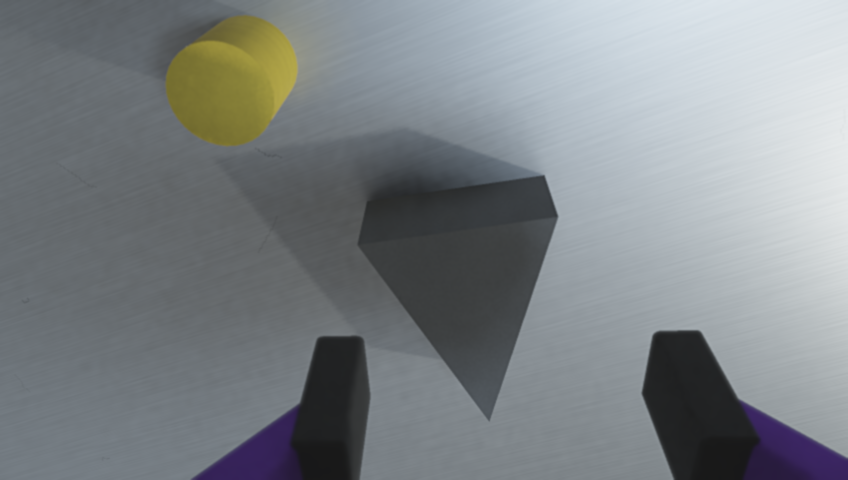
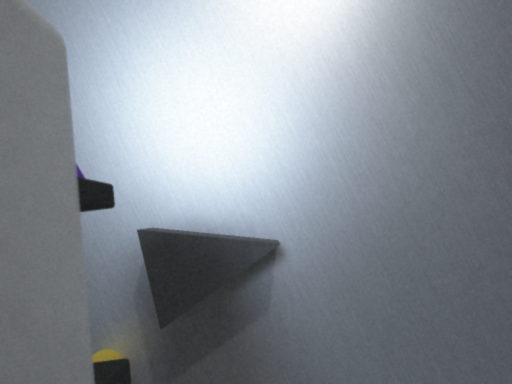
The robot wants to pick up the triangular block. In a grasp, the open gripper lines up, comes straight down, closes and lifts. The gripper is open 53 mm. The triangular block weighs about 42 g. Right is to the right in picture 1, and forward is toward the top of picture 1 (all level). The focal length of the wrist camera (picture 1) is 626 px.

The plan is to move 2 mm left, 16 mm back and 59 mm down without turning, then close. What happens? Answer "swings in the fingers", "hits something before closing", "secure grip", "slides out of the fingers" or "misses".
hits something before closing
